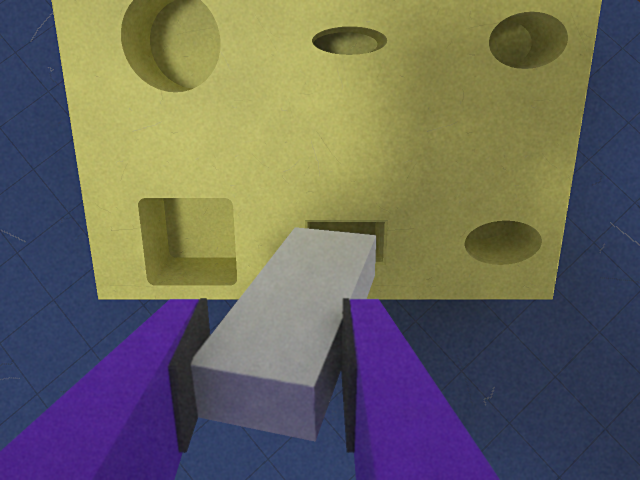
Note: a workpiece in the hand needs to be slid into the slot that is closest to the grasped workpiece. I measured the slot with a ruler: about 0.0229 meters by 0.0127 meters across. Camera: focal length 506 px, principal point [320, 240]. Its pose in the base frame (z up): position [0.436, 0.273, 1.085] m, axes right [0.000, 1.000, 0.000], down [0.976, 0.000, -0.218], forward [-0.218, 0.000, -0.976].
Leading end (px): [334, 251]
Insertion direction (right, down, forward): [0.00, -0.32, 0.95]
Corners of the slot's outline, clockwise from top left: [307, 222], [385, 222], [383, 262], [307, 262]
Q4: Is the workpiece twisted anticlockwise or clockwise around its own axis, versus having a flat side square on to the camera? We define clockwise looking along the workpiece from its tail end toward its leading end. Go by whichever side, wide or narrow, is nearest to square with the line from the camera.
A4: Anticlockwise
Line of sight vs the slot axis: 20°
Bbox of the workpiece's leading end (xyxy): [295, 227, 376, 275]
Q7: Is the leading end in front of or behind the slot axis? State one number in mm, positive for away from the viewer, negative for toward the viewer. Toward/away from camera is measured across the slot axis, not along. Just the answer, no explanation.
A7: -3
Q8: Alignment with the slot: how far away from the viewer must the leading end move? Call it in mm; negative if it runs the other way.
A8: 3
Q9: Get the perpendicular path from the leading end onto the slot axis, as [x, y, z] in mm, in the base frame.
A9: [2.2, 3.7, -1.4]
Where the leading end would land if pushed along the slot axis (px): [333, 234]
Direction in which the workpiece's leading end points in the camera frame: [0.27, -0.42, 0.87]
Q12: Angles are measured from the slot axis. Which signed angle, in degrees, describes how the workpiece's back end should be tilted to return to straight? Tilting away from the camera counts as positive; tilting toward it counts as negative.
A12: -5°
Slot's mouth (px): [346, 243]
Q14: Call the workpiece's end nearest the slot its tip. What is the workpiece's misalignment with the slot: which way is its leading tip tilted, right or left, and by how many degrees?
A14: Right, 16 degrees
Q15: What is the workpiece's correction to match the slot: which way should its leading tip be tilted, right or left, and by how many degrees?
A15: Left, 16 degrees
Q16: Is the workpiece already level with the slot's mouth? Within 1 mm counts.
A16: No
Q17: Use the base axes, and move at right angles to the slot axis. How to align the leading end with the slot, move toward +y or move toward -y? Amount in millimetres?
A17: +y, 4 mm
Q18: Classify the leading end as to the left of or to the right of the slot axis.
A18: Left
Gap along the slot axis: 14 mm
